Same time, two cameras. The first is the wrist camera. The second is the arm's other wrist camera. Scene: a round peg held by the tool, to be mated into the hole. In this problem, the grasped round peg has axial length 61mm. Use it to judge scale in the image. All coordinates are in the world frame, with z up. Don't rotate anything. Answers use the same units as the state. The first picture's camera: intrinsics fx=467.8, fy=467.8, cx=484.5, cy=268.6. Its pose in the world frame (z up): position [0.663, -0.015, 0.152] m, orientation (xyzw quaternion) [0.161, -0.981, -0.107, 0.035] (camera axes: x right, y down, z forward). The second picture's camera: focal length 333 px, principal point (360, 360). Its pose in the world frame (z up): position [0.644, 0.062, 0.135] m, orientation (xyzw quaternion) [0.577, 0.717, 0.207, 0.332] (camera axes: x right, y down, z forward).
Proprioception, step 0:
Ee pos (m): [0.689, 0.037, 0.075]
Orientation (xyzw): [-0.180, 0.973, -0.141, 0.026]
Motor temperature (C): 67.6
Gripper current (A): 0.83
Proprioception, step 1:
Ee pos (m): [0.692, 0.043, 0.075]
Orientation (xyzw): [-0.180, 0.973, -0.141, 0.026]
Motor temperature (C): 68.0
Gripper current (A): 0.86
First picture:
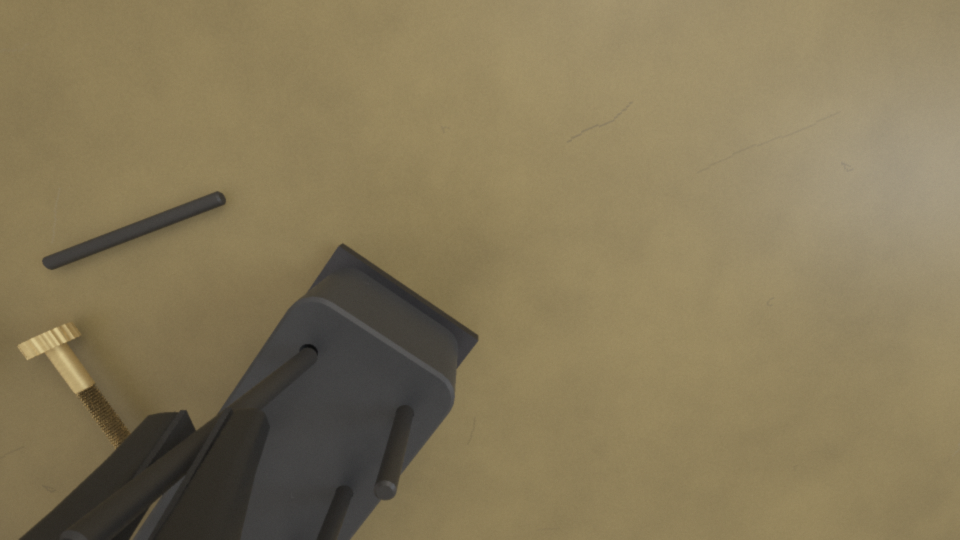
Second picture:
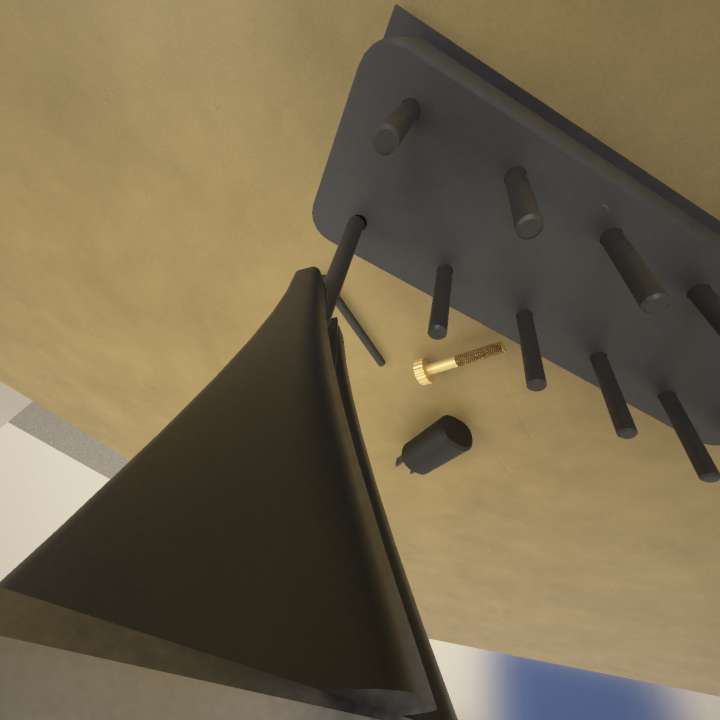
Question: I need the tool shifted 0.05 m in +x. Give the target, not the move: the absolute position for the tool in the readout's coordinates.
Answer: [0.742, 0.043, 0.075]
